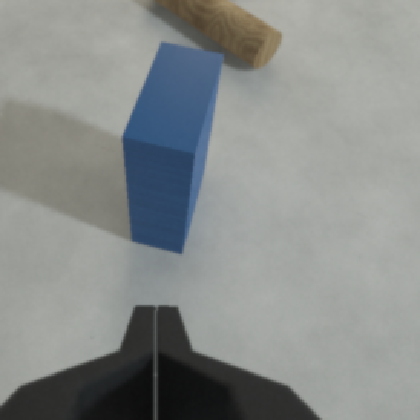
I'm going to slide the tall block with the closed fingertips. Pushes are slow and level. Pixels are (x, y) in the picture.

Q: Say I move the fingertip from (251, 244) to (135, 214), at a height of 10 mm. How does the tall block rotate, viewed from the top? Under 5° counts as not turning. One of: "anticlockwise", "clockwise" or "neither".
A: clockwise

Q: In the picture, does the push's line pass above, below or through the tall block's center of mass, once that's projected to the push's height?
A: Below it

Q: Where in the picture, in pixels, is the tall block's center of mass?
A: (172, 157)

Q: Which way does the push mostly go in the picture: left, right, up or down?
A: left
